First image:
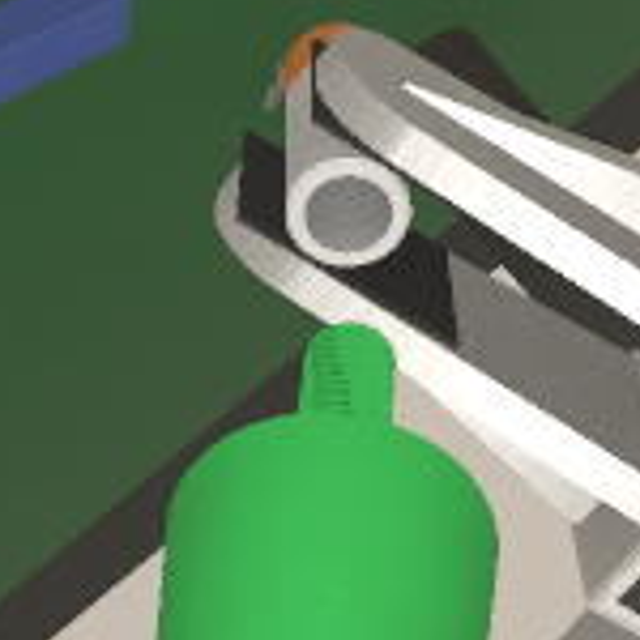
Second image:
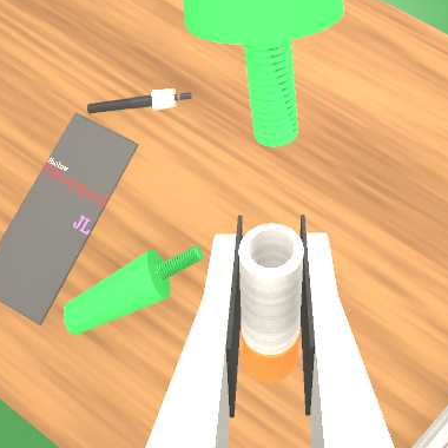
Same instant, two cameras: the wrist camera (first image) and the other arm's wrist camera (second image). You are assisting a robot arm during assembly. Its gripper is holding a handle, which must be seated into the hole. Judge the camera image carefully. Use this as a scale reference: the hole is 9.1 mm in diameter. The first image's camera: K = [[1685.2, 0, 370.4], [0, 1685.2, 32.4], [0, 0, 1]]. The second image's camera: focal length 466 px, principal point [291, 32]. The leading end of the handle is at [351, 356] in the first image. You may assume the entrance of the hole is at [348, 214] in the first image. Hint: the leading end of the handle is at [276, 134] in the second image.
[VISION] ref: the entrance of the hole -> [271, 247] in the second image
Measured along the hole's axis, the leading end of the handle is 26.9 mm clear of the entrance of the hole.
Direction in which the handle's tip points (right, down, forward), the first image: [0.05, -0.44, 0.89]

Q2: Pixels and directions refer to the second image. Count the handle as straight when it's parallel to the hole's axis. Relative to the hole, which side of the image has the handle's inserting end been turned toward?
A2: Right
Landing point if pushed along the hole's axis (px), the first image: [341, 202]
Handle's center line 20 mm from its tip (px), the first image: [334, 516]

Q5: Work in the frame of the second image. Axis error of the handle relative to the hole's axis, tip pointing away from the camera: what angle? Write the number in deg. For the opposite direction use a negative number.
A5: -3
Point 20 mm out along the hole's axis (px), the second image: [271, 170]
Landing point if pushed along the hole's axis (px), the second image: [275, 242]

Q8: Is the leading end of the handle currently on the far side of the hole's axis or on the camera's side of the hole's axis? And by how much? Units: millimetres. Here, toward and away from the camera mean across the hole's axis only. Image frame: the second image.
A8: 1.4 mm to the far side
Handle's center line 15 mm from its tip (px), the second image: [269, 58]
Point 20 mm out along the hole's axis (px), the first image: [356, 325]
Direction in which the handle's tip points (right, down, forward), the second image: [0.07, 0.92, 0.38]

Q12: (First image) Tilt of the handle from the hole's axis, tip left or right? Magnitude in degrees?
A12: 6° right

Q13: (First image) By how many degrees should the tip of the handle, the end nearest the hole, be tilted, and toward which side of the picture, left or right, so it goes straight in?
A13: 6° to the left
